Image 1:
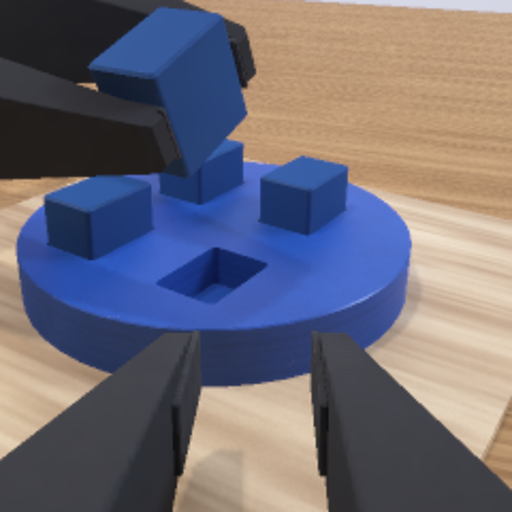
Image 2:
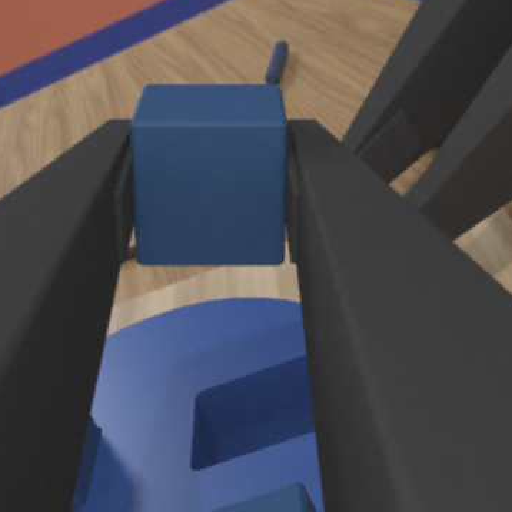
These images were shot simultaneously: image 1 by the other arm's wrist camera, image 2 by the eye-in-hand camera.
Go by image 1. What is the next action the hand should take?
Tilt the grasped workpiece's back end 14° to the right and 18° away from the viewer, pivoting on its lower end. Shift the grasped workpiece 5 mm to the right and 5 mm away from the viewer. Then slide it straight in.
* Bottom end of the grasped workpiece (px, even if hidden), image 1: (190, 139)
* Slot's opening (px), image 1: (213, 273)
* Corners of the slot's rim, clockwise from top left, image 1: (152, 283), (214, 246), (270, 264), (212, 305)
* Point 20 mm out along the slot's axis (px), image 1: (212, 203)
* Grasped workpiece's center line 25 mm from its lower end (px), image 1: (158, 45)
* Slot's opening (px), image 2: (254, 409)
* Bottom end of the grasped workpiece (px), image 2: (211, 237)
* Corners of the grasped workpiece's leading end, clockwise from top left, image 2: (150, 213), (275, 213), (281, 266), (139, 266)
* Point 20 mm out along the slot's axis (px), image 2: (214, 328)
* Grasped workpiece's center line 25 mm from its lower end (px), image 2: (210, 110)
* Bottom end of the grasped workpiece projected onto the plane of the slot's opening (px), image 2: (289, 401)
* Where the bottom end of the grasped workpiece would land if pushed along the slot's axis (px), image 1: (193, 283)
